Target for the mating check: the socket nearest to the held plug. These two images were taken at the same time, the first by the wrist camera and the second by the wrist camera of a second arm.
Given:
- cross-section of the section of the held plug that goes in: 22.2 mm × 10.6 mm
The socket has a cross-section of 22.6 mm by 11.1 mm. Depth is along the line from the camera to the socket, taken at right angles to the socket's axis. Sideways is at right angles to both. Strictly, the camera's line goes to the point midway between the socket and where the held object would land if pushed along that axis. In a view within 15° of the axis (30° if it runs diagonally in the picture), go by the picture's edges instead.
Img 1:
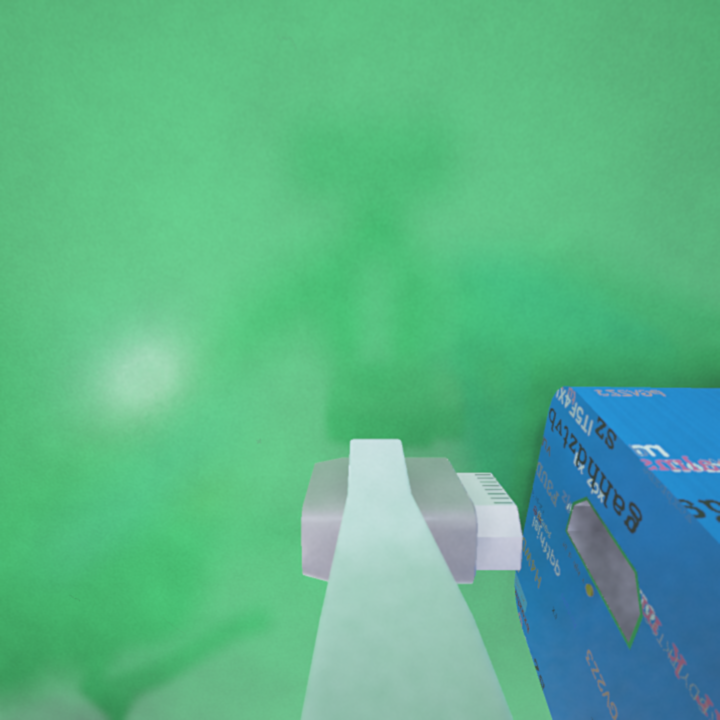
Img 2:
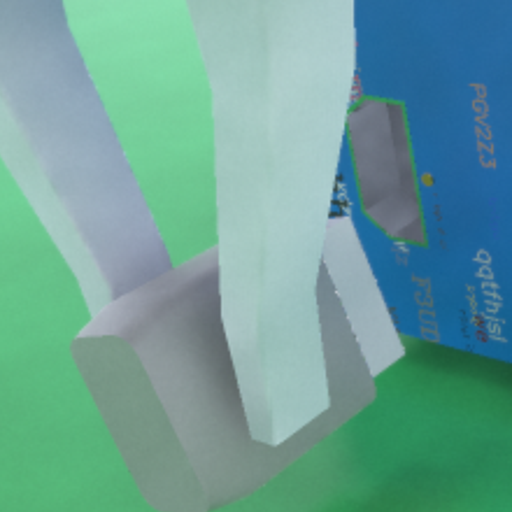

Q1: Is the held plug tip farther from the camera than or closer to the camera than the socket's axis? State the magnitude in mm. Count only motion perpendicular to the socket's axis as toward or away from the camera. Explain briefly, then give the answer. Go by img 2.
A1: Img 2: tip at (353, 287), socket at (384, 170)
Img 1: tip at (502, 512), socket at (601, 556)
Let g be the gap along the axis, d the offset away from img 2's camera, and s the offset downward in img 2
s ≈ 12.0 mm
In img 2 it looks 13.0 mm out along the axis: 0.75 g + 0.66 d - 0.03 s = 13.0
In img 1 it looks -7.9 mm across the axis (down is positive): -0.97 d - 0.24 s = -7.9
Solving: g = 13.3 mm, d = 5.2 mm
So: 5.2 mm farther
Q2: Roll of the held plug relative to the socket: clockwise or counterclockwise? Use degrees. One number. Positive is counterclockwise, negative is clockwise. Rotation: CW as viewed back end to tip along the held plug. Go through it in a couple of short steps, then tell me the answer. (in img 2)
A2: Across its tip, its midline runs from (324, 218) to (380, 354)
Matched to the socket, that would run from (341, 219) to (365, 352)
So it's rolled about 16° counterclockwise
So: +16
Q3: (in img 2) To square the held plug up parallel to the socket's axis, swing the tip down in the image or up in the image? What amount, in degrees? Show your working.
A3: Tip at (353, 287)
30 mm back along its center line: (197, 389)
If it were straight, that would be at (198, 394)
The difference has a component of 4.4 px up in the image
At about 7.83 px/mm, that's 4.4 / 7.83 = 0.6 mm
Its back end leans asin(0.6 / 30) = 1° that way, so its tip points down in the image
So: 1° up
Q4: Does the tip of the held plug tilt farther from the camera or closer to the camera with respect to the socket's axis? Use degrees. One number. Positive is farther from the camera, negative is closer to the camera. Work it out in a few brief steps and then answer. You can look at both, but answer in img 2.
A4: Tip at (353, 287)
30 mm back along its center line: (197, 389)
If it were straight, that would be at (198, 394)
The difference has a component of 1.9 px closer to the camera
At about 4.19 px/mm, that's 1.9 / 4.19 = 0.5 mm
Its back end leans asin(0.5 / 30) = 1° that way, so its tip points farther from the camera
So: +1
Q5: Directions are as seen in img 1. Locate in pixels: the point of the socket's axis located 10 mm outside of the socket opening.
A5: (543, 555)
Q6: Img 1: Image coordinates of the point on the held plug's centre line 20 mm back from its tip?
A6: (404, 512)
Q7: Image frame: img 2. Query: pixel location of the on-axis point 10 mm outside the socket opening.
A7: (339, 197)
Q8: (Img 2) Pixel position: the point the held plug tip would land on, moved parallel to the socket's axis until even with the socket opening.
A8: (410, 248)
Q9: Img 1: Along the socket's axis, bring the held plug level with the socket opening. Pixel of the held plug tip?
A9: (567, 513)
